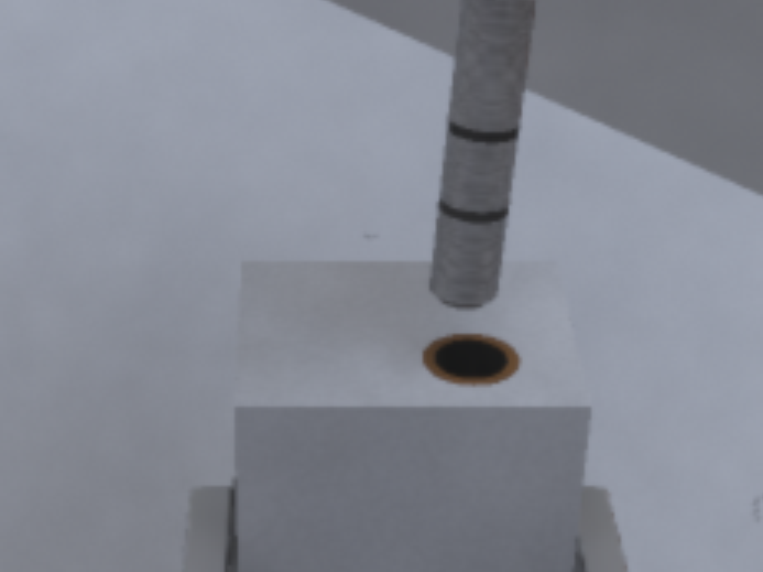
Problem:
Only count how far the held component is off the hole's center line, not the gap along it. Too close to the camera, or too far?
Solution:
Too close.
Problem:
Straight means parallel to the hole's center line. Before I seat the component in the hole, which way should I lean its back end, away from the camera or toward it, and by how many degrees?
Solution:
Toward the camera, by 5 degrees.
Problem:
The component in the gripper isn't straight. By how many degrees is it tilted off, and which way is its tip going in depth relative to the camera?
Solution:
5°, tip toward the camera
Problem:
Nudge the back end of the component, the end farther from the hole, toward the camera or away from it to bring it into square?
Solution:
Toward the camera
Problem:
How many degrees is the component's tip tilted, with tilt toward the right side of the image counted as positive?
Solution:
-3°
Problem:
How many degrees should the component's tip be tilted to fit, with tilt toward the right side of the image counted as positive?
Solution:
3°
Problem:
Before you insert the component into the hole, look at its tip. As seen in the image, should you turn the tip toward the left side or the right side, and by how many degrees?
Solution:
The right side, 3 degrees
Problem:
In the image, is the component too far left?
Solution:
Yes
